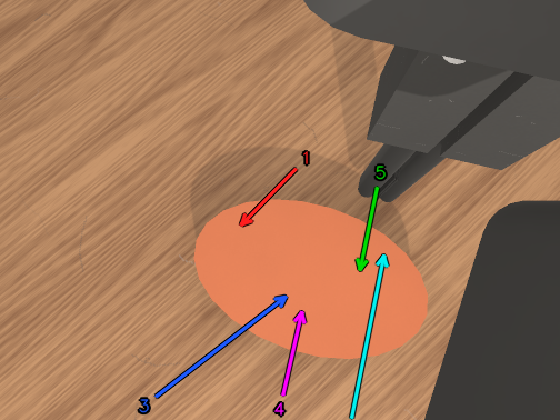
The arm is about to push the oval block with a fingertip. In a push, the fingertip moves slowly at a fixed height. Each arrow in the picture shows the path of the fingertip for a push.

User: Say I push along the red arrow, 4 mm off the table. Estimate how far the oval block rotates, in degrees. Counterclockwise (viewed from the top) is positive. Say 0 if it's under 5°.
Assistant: 19
